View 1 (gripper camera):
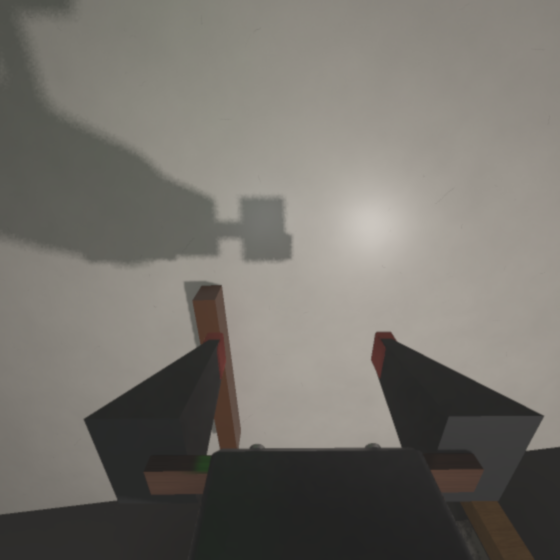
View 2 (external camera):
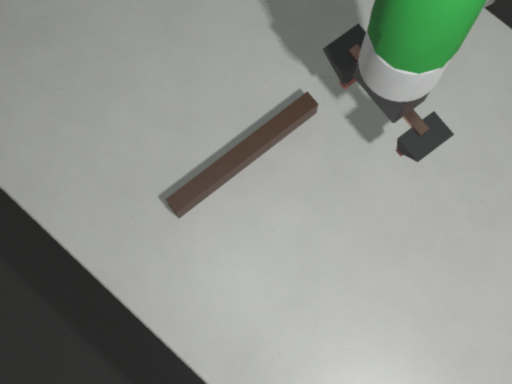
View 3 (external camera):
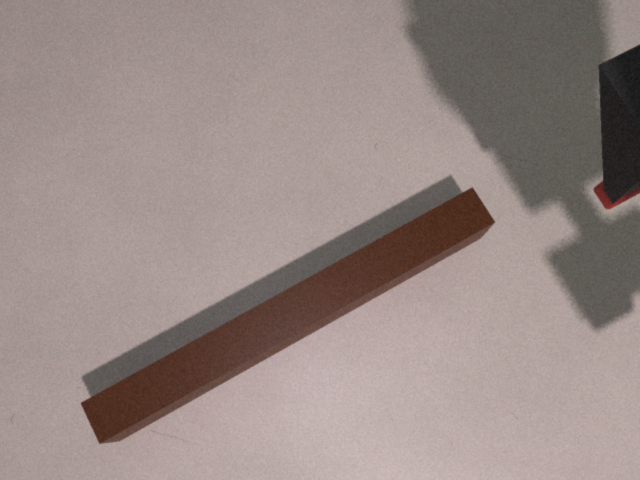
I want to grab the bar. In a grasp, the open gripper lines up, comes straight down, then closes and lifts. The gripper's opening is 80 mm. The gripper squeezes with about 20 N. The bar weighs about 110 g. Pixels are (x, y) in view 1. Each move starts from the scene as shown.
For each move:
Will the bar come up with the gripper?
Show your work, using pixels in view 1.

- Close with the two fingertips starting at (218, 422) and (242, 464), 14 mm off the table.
Way in: a finger hits the bar at (223, 431).
Answer: No

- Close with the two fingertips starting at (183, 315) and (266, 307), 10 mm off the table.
Way in: clear.
The fingers overlap it by 20 mm from their tips.
Width at the pads: 22 mm
Once gripped, the pads press on it head-on.
Weight: about 110 g
Center of mass: (221, 378), 75 mm horizontally from the middle of where it's gripped
The pads can hold that.
Answer: Yes

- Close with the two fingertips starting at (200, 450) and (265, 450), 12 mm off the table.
Way in: clear.
Between the pads: nothing. They close 9 mm to the side of it.
Answer: No

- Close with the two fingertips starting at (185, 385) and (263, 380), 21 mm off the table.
Way in: clear.
The fingers overlap it by 9 mm from their tips.
Width at the pads: 19 mm
Once gripped, the pads press on it head-on.
Weight: about 110 g
Center of mass: (221, 378), 1 mm horizontally from the middle of where it's gripped
The pads can hold that.
Answer: Yes

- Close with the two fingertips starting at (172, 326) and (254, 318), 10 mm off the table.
Way in: clear.
The fingers overlap it by 20 mm from their tips.
Width at the pads: 20 mm
Once gripped, the pads press on it head-on.
Weight: about 110 g
Center of mass: (221, 378), 66 mm horizontally from the middle of where it's gripped
The pads can hold that.
Answer: Yes

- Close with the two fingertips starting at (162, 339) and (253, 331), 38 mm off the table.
Way in: clear.
Between the pads: nothing. They close 8 mm short of it.
Answer: No

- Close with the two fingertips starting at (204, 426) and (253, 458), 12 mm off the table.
Way in: clear.
The fingers overlap it by 18 mm from their tips.
They meet a corner or a slope.
That's too steep for friction to hold.
Answer: No

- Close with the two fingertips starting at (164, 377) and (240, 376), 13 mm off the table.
Way in: clear.
The fingers overlap it by 17 mm from their tips.
Width at the pads: 19 mm
Once gripped, the pads press on it head-on.
Weight: about 110 g
Center of mass: (221, 378), 1 mm horizontally from the middle of where it's gripped
The pads can hold that.
Answer: Yes
